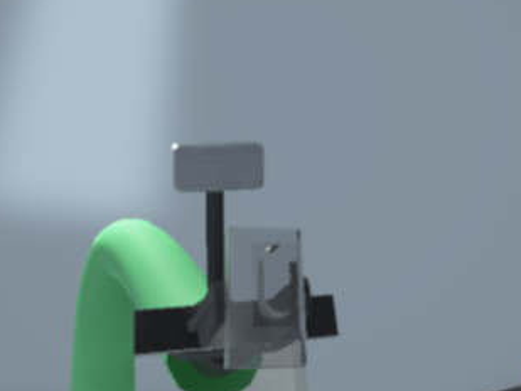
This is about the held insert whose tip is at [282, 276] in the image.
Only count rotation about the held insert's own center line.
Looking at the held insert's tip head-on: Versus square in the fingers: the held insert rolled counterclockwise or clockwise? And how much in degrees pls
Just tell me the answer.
clockwise, 4.5°
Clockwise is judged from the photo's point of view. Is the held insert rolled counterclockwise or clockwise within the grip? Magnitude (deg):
clockwise, 4.5°
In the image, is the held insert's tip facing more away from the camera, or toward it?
toward
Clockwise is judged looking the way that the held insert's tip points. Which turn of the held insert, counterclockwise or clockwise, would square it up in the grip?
clockwise
